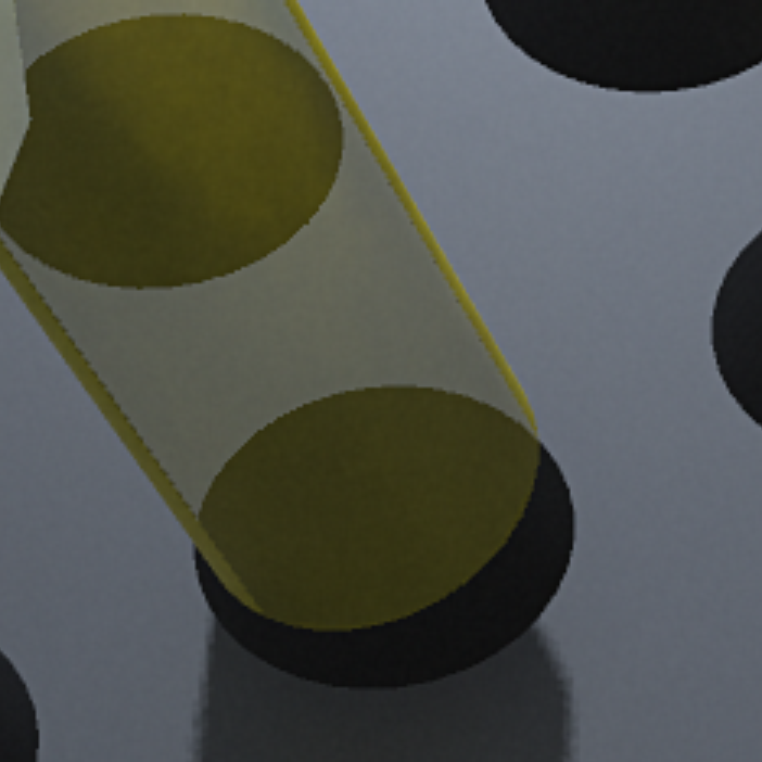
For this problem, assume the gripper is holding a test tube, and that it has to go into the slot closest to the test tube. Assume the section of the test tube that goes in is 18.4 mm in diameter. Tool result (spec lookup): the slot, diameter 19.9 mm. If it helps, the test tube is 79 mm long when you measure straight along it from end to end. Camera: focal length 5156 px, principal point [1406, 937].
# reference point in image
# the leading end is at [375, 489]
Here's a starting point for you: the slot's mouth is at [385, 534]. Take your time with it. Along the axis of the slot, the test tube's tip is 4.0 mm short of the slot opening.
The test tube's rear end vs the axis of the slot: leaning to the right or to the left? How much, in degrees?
left, 13°
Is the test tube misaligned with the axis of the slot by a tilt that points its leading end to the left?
no
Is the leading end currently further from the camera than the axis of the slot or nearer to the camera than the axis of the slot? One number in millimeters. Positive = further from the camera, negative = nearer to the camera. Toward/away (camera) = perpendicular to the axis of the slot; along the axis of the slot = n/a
-0.1
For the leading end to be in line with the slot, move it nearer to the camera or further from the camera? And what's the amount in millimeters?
further, 0.1 mm
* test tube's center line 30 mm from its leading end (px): [149, 138]
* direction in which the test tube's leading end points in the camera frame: [0.18, 0.48, 0.86]
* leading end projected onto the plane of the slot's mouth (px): [384, 535]
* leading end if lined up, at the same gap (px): [375, 488]
